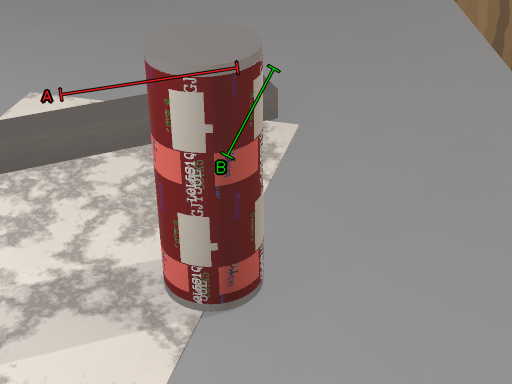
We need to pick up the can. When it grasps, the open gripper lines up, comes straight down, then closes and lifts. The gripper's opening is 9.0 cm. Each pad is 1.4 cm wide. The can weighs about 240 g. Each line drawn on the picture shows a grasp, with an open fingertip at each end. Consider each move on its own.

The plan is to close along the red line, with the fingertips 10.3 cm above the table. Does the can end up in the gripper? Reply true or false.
false

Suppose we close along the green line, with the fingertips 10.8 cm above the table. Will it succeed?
No
